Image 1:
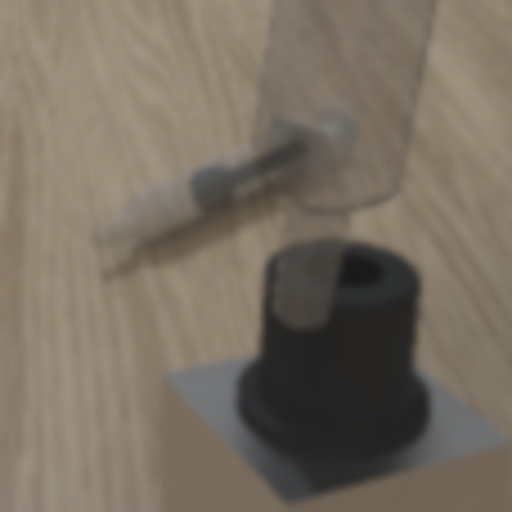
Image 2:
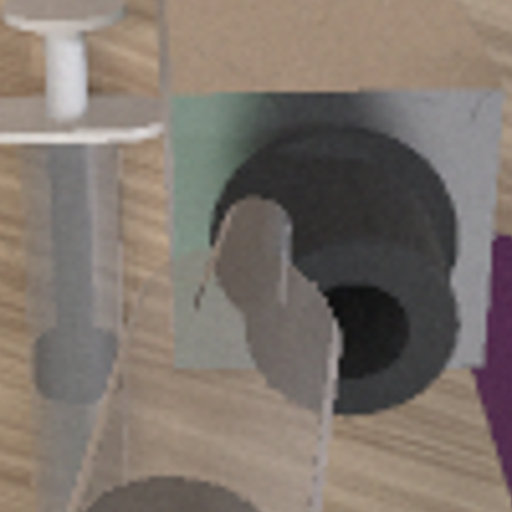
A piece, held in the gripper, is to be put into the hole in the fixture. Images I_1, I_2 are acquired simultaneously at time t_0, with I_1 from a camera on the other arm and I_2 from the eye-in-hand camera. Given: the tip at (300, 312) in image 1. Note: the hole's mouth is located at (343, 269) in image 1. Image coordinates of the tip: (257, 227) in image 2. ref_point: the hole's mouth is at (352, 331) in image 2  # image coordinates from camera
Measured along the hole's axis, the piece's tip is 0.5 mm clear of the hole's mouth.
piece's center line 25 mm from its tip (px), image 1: (344, 62)
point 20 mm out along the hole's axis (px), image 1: (358, 71)
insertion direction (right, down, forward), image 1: [-0.06, 0.97, 0.22]
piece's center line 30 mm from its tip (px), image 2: (202, 479)
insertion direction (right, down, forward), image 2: [0.09, -0.42, 0.90]
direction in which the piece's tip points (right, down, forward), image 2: [0.25, -0.41, 0.88]
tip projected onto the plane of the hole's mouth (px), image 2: (256, 223)
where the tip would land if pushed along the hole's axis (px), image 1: (300, 317)

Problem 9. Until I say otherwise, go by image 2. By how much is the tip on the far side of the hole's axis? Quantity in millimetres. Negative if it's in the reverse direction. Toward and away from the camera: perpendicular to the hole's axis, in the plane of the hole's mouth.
-10

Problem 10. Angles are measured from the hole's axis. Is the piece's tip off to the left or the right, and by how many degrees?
The right, 9°

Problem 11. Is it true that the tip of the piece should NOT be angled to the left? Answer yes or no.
no

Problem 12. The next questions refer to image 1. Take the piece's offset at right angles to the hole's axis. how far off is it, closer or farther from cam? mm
closer, 11 mm
